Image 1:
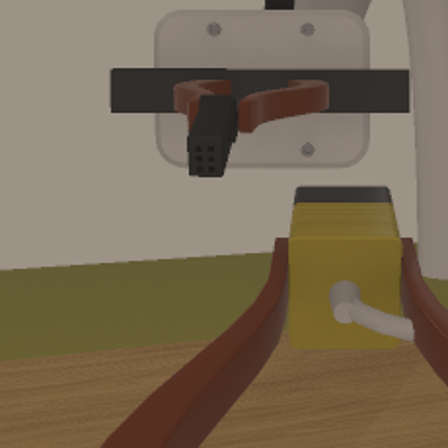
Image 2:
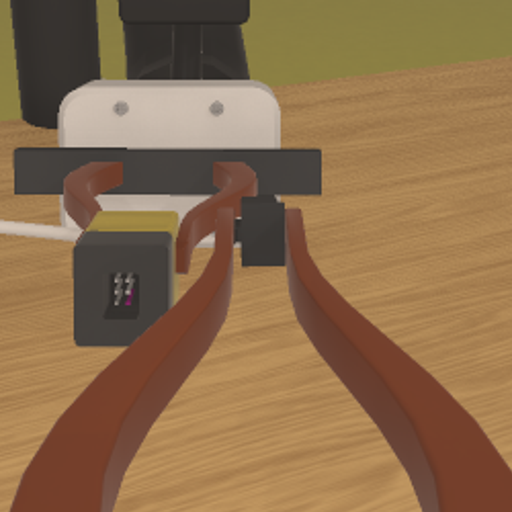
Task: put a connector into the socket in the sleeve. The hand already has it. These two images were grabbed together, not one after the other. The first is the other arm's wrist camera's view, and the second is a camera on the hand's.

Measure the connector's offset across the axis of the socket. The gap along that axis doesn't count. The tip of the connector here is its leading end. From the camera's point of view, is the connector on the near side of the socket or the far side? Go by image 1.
The near side.
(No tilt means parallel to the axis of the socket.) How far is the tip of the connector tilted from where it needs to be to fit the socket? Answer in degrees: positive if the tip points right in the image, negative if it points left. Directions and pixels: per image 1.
+3°
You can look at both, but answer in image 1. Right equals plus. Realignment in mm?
32.2 mm
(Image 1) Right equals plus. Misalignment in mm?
-32.2 mm
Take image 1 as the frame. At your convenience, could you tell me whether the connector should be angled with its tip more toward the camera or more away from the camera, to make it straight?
Toward
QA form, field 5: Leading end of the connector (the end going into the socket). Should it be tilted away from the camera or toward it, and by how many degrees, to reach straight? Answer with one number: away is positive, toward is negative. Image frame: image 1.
-9°
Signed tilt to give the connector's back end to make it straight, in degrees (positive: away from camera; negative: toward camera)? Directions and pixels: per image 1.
+9°
